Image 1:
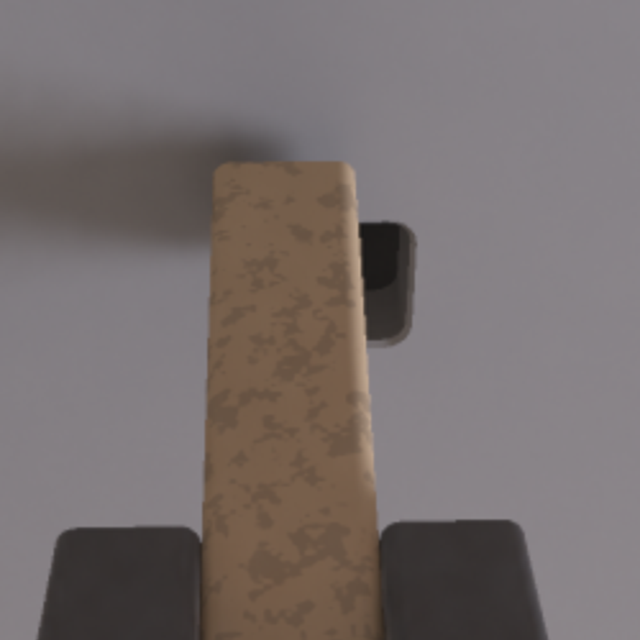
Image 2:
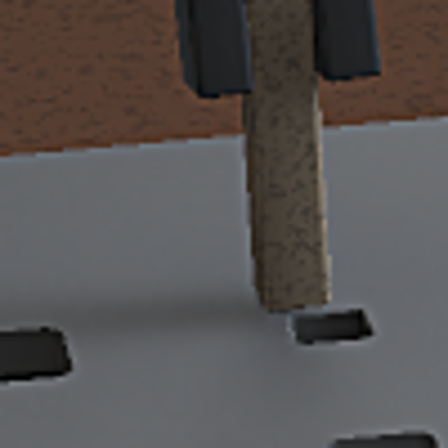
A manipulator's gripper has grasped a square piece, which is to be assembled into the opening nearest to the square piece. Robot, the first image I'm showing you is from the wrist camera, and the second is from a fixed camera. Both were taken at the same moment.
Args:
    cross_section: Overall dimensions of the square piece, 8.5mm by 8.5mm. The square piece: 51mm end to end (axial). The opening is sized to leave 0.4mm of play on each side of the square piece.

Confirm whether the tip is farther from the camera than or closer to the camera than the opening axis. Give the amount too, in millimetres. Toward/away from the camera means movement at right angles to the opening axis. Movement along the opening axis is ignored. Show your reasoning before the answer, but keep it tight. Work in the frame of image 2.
Image 2: tip at (292, 295), opening at (329, 326)
Image 1: tip at (284, 211), opening at (336, 286)
Let g be the gap along the axis, d the offset away from image 2's camera, and s the offset to the right in image 2
s ≈ -4.4 mm
In image 2 it looks 3.9 mm out along the axis: 0.92 g + 0.39 d = 3.9
In image 1 it looks -4.9 mm out along the axis: 0.59 g - 0.78 d + 0.22 s = -4.9
Solving: g = 1.6 mm, d = 6.2 mm
=> 6.2 mm farther
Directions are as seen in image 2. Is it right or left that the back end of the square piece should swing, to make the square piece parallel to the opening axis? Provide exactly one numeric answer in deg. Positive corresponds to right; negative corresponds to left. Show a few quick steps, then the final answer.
Tip at (292, 295)
30 mm back along its center line: (278, 76)
If it were straight, that would be at (283, 68)
The difference has a component of 5.9 px left
At about 8.24 px/mm, that's 5.9 / 8.24 = 0.7 mm
Its back end leans asin(0.7 / 30) = 1° that way, so its tip points right
=> 1
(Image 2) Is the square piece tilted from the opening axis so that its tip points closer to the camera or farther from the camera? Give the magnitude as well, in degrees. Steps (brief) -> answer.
Tip at (292, 295)
30 mm back along its center line: (278, 76)
If it were straight, that would be at (283, 68)
The difference has a component of 7.3 px closer to the camera
At about 2.83 px/mm, that's 7.3 / 2.83 = 2.6 mm
Its back end leans asin(2.6 / 30) = 5° that way, so its tip points farther from the camera
=> 5° farther
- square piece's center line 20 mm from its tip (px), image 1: (288, 448)
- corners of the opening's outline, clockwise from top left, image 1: (264, 227), (412, 224), (405, 342), (263, 345)
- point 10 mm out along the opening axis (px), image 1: (348, 385)
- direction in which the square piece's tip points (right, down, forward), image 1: [-0.02, -0.57, 0.82]
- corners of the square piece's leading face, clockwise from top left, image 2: (257, 286), (315, 278), (327, 304), (268, 313)
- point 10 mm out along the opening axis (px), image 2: (326, 250)
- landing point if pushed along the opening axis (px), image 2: (292, 307)
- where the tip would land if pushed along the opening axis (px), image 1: (283, 197)
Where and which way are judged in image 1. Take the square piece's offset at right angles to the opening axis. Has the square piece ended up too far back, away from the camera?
No
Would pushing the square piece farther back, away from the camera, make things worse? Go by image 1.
No
